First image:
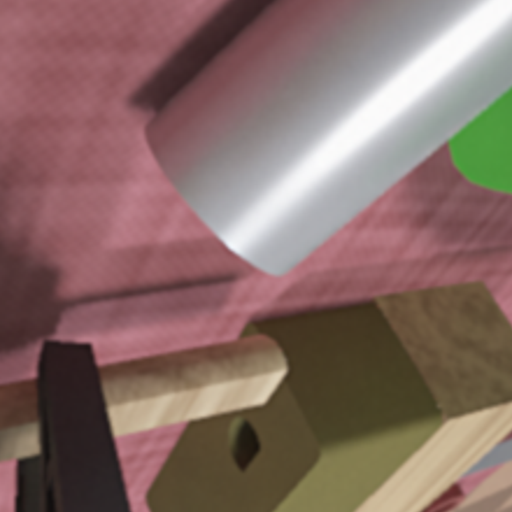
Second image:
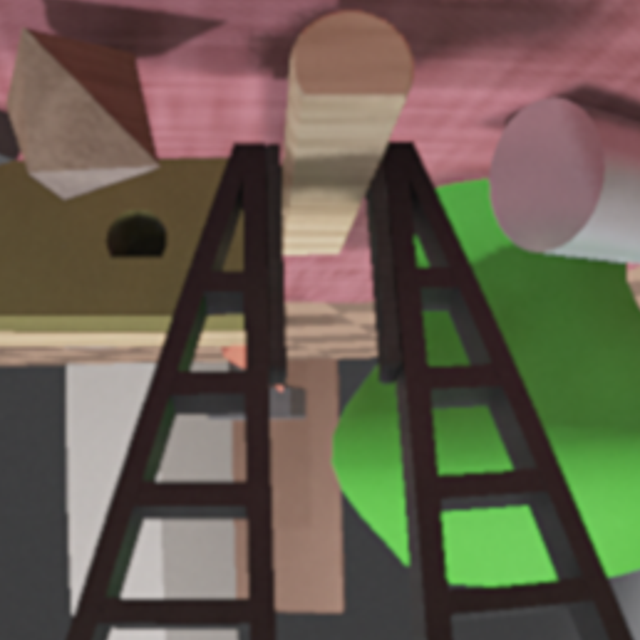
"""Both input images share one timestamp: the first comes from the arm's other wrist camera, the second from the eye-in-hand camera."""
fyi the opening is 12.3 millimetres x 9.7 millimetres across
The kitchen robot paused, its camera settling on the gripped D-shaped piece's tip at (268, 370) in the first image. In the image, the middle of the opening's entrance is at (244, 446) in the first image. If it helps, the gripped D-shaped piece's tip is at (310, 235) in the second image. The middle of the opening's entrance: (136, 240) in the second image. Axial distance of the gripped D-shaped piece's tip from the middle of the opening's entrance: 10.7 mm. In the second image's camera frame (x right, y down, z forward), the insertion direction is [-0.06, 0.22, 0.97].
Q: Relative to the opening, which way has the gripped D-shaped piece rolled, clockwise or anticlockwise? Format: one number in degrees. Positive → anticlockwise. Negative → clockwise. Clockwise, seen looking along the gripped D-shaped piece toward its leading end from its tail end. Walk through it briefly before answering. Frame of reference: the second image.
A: Across its leading end, its midline runs from (277, 236) to (343, 235)
Matched to the opening, that would run from (277, 236) to (343, 235)
So it's rolled about 0°
=> 0
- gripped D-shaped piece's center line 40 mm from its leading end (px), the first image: (49, 415)
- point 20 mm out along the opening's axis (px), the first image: (160, 467)
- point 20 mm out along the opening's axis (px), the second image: (121, 217)
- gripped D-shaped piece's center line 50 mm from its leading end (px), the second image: (329, 159)
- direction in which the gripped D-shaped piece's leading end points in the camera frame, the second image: [-0.06, 0.22, 0.97]
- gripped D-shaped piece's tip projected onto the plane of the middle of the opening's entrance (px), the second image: (308, 246)
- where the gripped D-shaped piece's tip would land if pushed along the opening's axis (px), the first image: (316, 360)
